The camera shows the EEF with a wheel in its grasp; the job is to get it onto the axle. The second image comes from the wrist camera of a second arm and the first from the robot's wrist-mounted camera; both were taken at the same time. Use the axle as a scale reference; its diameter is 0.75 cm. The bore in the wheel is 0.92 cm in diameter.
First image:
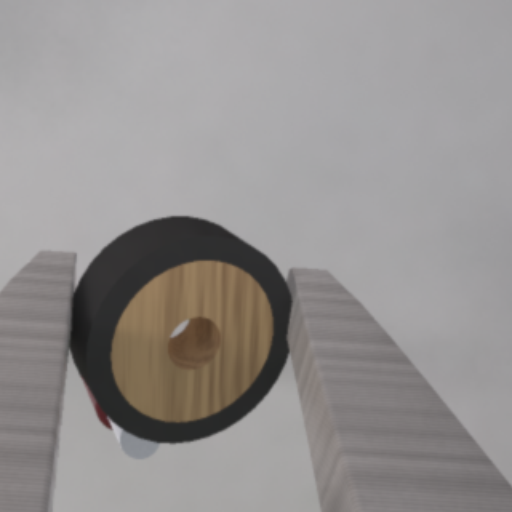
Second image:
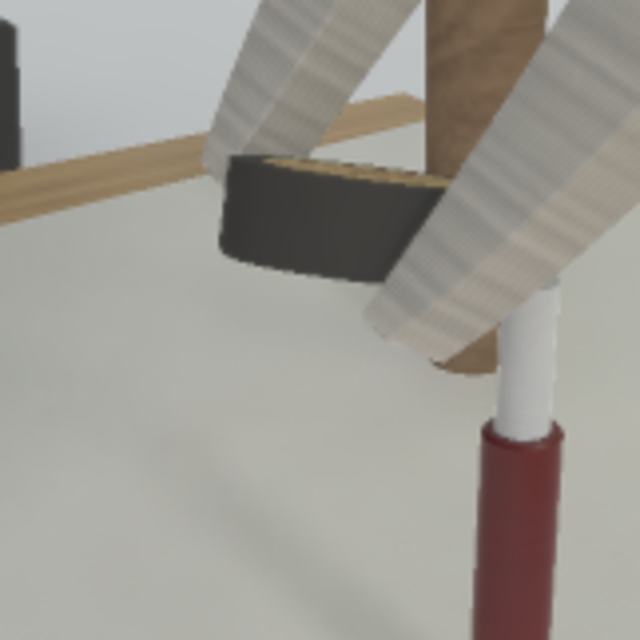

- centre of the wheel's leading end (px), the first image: [166, 314]
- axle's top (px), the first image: [140, 438]
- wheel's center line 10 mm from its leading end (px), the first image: [189, 338]
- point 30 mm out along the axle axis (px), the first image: [176, 504]
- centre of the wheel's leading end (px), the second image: [365, 268]
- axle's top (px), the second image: [531, 280]
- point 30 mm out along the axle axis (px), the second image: [543, 62]
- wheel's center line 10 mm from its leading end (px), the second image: [375, 189]
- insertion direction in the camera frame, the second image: [-0.10, 0.94, 0.34]
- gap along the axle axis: 5.4 mm
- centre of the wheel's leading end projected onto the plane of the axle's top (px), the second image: [364, 308]
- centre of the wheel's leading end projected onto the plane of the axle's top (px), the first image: [160, 310]
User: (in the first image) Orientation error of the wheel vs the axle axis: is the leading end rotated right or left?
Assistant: left
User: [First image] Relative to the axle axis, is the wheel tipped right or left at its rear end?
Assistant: right
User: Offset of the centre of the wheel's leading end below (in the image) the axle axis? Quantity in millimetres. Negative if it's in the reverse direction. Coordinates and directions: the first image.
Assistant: -23.4
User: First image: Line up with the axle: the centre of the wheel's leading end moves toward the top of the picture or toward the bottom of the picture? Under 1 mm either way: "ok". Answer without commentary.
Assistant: down
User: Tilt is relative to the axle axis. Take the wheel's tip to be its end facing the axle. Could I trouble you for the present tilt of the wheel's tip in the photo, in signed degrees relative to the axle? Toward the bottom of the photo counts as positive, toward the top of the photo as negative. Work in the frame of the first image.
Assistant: -14°
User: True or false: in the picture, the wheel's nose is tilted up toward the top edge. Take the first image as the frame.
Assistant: True
